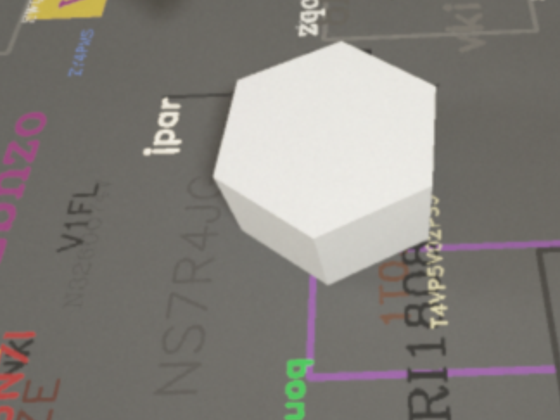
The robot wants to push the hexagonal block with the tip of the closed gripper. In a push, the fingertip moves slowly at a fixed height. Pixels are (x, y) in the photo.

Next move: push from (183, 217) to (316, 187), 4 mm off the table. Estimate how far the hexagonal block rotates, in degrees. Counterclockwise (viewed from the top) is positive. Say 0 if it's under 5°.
0

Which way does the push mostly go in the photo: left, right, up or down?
right
